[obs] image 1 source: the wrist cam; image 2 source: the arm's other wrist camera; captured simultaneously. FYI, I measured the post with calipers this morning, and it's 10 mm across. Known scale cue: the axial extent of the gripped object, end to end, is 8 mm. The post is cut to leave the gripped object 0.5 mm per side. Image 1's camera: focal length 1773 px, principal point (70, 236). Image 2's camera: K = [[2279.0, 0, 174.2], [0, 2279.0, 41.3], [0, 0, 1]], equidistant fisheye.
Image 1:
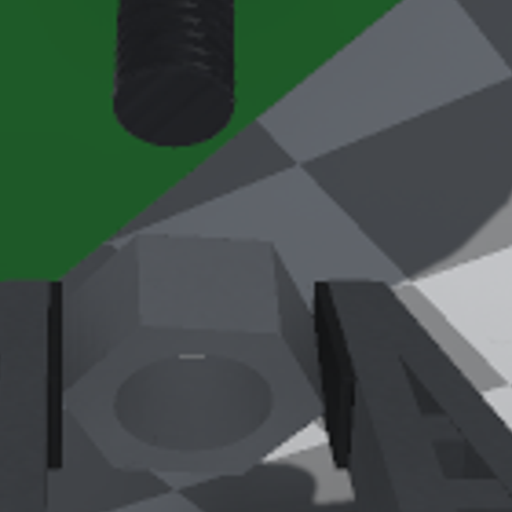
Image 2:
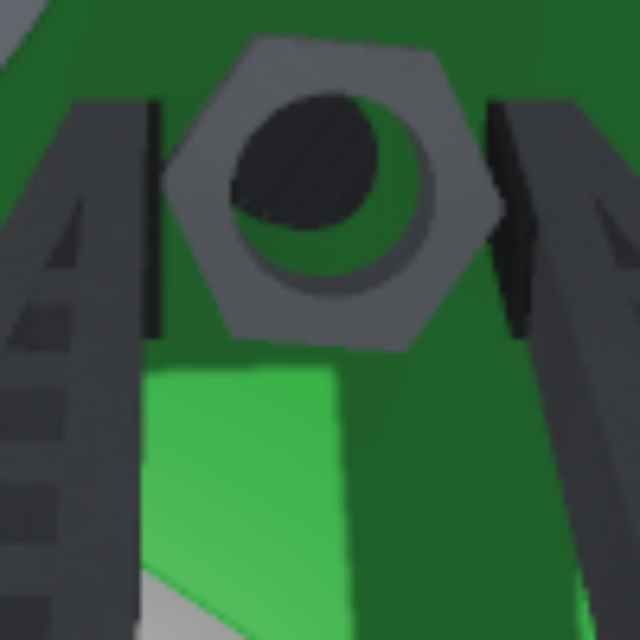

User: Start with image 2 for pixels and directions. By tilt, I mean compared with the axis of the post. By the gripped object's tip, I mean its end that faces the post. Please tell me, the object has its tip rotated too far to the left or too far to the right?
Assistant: Too far to the right.
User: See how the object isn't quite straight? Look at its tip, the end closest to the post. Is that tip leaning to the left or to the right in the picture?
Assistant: Right
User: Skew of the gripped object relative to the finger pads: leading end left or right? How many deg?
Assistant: 0°
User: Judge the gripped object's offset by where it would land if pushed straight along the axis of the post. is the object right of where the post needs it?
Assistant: no
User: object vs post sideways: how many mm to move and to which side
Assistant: 1.4 mm, right
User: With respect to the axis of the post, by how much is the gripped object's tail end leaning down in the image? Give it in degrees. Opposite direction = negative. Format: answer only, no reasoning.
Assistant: 5
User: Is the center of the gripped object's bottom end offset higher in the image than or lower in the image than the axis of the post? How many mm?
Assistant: lower, 1.3 mm
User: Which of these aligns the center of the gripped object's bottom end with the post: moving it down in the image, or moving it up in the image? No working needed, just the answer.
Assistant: up
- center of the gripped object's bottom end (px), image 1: (187, 309)
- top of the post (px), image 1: (173, 109)
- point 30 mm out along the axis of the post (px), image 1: (163, 432)
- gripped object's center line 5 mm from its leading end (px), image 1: (191, 364)
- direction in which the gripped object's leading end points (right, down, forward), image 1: [0.00, -0.73, 0.68]
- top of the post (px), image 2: (307, 156)
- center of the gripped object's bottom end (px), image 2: (323, 180)
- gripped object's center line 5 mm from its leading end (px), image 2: (329, 189)
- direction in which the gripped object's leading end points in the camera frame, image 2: [0.00, -0.04, 1.00]
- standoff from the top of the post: 20.4 mm
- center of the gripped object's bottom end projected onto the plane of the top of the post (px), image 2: (285, 175)
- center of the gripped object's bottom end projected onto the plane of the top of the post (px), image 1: (192, 99)
